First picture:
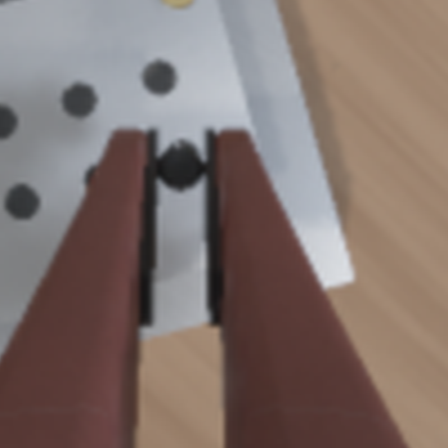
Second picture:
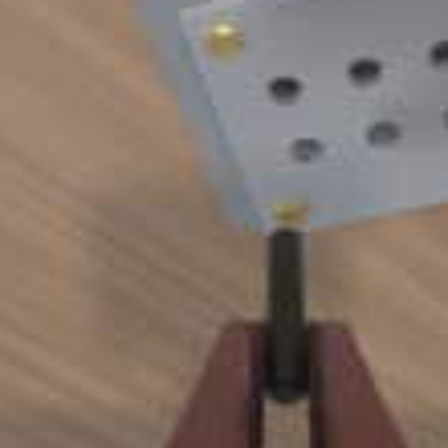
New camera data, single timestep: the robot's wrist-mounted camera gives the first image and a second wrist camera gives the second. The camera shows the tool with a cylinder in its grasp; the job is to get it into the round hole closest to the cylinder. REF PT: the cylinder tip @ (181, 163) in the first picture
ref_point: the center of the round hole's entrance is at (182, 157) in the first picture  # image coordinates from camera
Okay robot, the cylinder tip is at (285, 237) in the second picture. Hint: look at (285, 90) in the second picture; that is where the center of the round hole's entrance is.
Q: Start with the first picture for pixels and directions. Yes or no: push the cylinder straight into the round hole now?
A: Yes. It's lined up and straight, so push it straight in.
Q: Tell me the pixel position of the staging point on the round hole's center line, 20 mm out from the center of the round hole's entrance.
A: (182, 160)
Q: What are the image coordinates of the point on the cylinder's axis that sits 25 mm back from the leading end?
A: (180, 167)
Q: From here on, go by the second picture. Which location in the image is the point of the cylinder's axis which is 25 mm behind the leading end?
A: (286, 379)
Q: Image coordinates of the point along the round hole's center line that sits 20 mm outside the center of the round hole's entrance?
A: (285, 174)
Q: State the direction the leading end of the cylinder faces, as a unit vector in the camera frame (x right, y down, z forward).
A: [-0.01, -0.69, 0.72]
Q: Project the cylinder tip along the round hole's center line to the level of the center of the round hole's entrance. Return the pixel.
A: (286, 90)
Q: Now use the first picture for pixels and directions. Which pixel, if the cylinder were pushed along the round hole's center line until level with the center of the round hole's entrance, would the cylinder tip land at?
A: (181, 158)
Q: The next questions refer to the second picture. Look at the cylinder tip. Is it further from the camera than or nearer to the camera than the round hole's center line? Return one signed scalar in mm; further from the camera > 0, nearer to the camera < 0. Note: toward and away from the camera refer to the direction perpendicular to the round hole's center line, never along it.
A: -0.1
